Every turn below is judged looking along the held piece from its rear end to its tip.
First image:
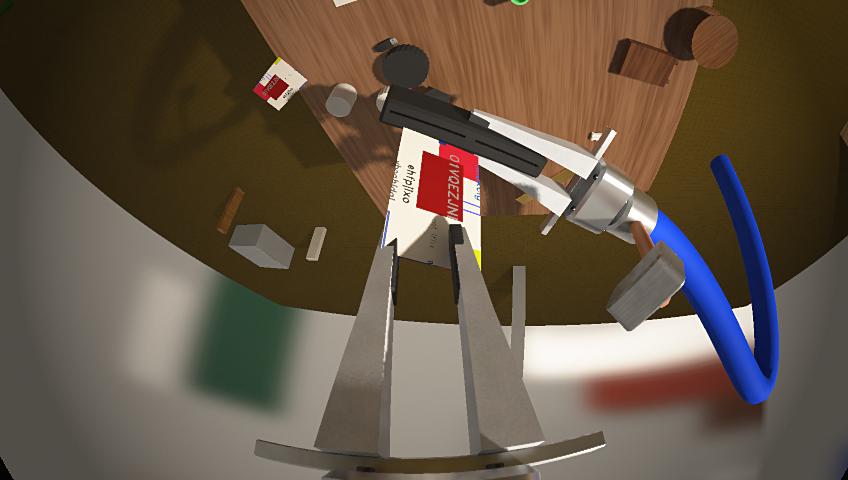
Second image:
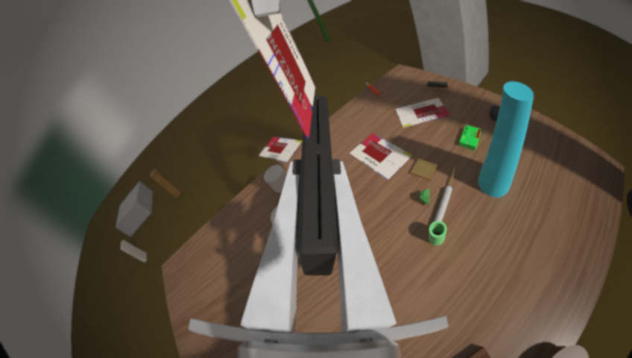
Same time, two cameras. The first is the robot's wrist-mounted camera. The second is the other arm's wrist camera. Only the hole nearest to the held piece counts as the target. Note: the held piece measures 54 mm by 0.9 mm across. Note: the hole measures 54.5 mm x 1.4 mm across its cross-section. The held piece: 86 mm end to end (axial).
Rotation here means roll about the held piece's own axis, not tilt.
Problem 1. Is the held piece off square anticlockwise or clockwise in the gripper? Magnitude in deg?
clockwise, 25°
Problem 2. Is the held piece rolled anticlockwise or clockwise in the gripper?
clockwise
